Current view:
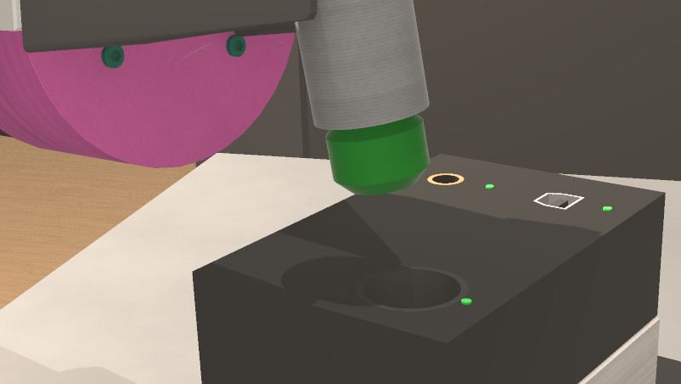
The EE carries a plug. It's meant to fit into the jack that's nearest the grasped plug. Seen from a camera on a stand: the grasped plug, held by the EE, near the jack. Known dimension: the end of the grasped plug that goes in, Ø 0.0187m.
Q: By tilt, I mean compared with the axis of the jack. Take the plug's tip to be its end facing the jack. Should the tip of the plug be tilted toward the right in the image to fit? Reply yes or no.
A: no

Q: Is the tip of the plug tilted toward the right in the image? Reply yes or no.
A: yes

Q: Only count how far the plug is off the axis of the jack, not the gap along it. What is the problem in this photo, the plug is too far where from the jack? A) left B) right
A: A

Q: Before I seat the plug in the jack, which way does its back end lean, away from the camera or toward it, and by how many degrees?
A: Away from the camera, by 3 degrees.

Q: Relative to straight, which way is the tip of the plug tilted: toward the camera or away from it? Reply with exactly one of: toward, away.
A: toward

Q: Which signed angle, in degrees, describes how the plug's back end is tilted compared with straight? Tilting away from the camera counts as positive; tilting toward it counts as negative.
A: +3°
